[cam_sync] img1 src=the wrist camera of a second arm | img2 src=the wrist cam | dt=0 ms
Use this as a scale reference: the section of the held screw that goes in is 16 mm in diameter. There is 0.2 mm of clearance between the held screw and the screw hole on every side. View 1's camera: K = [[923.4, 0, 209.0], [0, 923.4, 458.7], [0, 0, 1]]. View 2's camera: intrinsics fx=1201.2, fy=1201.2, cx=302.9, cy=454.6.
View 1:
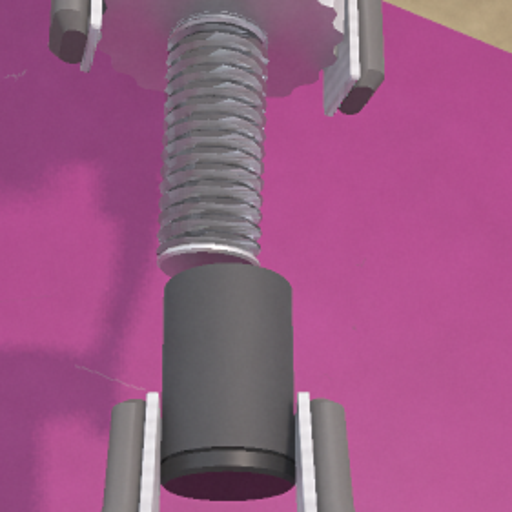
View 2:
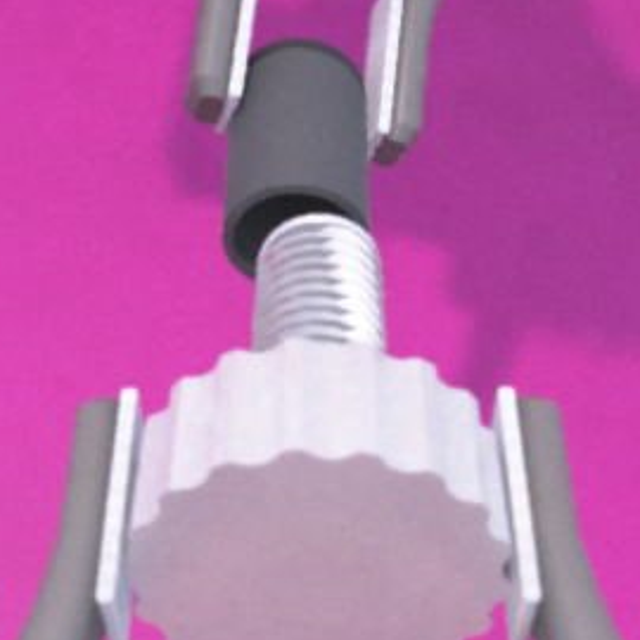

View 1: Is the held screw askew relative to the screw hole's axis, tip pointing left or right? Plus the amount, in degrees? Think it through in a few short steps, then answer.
Tip at [208, 269]
30 mm back along its center line: [216, 81]
If it were straight, that would be at [209, 96]
The difference has a component of 7.7 px right
At about 6.41 px/mm, that's 7.7 / 6.41 = 1.2 mm
Its back end leans asin(1.2 / 30) = 2° that way, so its tip points left
So: Left, 2 degrees
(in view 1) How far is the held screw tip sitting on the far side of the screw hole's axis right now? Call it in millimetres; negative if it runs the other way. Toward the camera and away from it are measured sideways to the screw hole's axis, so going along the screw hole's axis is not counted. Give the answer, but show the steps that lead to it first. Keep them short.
View 1: tip at [208, 269], screw hole at [227, 293]
View 2: tip at [319, 262], screw hole at [295, 240]
Let g be the gap along the axis, d the offset away from view 1's camera, and s the offset to the right in view 1
s ≈ -3.0 mm
In view 1 it looks 3.5 mm out along the axis: 0.9 g - 0.43 d - 0.01 s = 3.5
In view 2 it looks 2.6 mm out along the axis: 0.7 g + 0.69 d - 0.18 s = 2.6
Solving: g = 3.6 mm, d = -0.6 mm
So: -0.6
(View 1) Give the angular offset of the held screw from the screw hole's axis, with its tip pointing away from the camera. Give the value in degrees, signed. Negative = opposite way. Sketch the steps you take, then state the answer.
Tip at [208, 269]
30 mm back along its center line: [216, 81]
If it were straight, that would be at [209, 96]
The difference has a component of 16.5 px closer to the camera
At about 4.16 px/mm, that's 16.5 / 4.16 = 4.0 mm
Its back end leans asin(4.0 / 30) = 8° that way, so its tip points farther from the camera
So: 8
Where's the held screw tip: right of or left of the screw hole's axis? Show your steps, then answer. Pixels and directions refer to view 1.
Tip at [208, 269], screw hole at [227, 293]
Gap along the axis ≈ 3.6 mm
Pushed straight in, it lands at [207, 291]
Its miss has a component of 19.9 px left
Scale that way ≈ 6.71 px/mm
Offset = 19.9 / 6.71 = 3.0 mm
So: Left
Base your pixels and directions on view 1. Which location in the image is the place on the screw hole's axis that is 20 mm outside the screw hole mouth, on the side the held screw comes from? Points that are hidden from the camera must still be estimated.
[227, 174]
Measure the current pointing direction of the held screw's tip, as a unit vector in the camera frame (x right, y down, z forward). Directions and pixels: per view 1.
[-0.04, 0.99, -0.13]
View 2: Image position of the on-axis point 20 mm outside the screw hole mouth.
[293, 359]
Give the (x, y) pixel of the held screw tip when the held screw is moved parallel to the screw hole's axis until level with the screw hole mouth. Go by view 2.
[319, 242]
